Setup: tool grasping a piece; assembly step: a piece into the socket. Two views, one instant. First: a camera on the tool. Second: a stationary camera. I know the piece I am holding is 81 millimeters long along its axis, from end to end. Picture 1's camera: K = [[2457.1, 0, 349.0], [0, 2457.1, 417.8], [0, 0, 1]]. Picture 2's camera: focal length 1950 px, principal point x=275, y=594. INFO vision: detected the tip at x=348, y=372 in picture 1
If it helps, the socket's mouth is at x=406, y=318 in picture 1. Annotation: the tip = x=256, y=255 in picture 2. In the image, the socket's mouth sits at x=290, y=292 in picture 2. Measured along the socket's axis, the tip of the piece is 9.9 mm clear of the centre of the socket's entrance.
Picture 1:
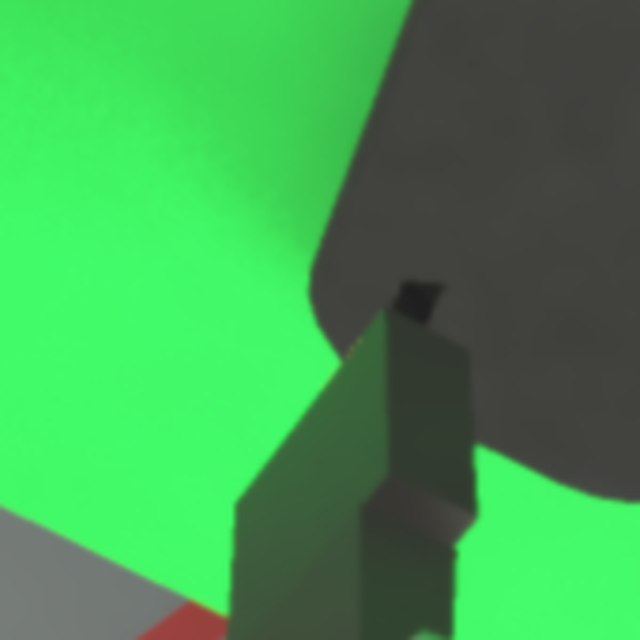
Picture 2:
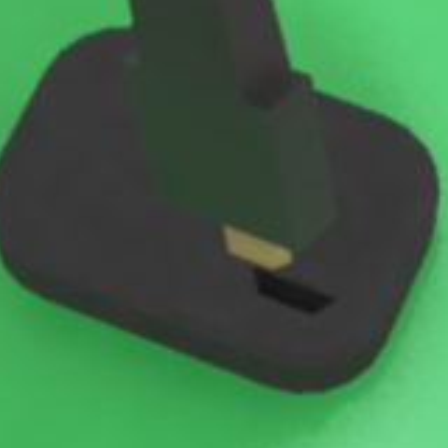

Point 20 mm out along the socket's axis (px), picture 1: x=309, y=507
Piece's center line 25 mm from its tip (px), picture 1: x=348, y=595
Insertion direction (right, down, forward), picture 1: [0.37, -0.71, 0.59]
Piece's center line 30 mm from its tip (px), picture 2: x=206, y=29
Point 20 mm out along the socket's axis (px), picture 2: x=291, y=208
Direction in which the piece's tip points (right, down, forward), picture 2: [0.17, 0.66, 0.74]
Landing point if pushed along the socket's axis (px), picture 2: x=257, y=295
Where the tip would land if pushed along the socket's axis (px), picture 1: x=396, y=282
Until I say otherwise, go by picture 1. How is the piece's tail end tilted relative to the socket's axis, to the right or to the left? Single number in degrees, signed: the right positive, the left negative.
16
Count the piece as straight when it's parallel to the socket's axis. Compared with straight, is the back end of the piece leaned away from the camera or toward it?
Toward the camera
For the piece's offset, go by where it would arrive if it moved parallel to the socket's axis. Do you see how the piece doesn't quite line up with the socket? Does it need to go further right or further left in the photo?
It needs to go further right.
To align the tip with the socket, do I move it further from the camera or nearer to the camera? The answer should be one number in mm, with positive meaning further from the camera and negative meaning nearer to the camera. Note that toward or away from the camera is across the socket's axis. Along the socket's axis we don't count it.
3.4
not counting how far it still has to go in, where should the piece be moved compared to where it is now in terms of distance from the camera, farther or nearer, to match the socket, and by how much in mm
farther, 3.4 mm
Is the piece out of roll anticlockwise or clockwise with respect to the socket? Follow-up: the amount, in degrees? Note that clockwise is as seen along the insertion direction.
Clockwise, 14°
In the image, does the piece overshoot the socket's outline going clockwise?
Yes.
